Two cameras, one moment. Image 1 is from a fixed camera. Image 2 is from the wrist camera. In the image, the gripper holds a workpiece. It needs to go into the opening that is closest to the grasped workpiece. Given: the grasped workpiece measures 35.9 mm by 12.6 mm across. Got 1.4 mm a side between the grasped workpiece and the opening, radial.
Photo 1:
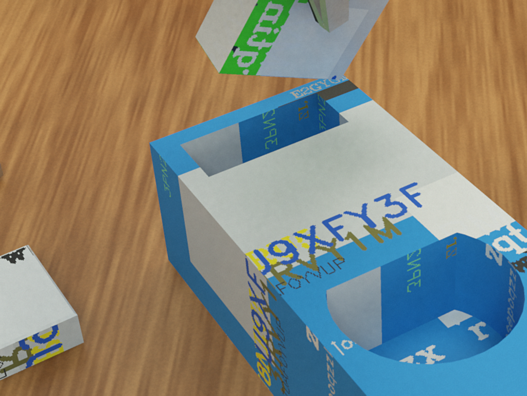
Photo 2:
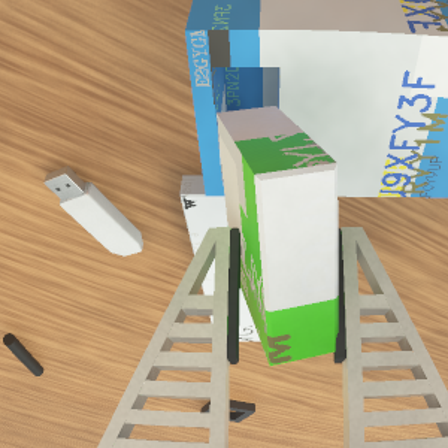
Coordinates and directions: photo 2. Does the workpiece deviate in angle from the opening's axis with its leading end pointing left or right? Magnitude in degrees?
Left, 12°
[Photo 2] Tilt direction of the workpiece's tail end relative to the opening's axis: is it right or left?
Right
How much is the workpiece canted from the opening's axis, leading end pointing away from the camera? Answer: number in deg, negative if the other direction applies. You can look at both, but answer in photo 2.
27
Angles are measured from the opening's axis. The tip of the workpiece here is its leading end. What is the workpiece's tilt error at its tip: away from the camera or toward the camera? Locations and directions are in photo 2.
The tip is off by 27° away from the camera.
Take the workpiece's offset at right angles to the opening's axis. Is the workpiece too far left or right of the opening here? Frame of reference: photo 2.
right
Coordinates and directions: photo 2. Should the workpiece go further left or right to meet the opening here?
left
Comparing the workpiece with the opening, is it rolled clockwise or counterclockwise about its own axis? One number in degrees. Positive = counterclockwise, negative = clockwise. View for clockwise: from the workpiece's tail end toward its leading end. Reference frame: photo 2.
0
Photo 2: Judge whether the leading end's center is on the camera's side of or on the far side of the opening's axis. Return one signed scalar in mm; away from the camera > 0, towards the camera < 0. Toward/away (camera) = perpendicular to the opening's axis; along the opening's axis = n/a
-2
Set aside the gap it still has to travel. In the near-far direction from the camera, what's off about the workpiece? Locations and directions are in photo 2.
It's too near the camera.
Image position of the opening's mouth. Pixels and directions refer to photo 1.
(264,133)
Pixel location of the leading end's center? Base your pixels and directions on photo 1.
(268,61)
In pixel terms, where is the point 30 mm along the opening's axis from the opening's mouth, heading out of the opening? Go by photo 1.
(255,26)
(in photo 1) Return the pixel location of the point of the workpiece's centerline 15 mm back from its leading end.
(297,10)
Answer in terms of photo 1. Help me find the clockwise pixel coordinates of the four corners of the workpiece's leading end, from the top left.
(198,41), (313,49), (335,79), (218,73)
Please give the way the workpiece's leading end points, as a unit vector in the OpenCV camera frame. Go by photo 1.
[-0.43, 0.70, 0.57]
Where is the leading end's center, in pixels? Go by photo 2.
(251,187)
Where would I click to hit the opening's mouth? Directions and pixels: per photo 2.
(248,129)
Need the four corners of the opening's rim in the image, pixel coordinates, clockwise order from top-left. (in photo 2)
(211,67), (279,66), (278,182), (222,182)
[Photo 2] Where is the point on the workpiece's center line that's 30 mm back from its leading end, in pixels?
(287,250)
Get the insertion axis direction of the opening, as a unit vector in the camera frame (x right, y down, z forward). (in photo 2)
[0.00, -0.78, 0.63]
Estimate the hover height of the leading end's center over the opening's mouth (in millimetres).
21 mm
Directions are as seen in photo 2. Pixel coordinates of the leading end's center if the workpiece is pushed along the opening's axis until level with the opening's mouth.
(254,124)
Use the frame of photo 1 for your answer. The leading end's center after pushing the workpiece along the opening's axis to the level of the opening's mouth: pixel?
(274,133)
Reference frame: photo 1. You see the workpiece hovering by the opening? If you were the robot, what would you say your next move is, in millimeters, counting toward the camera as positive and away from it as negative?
-1 mm
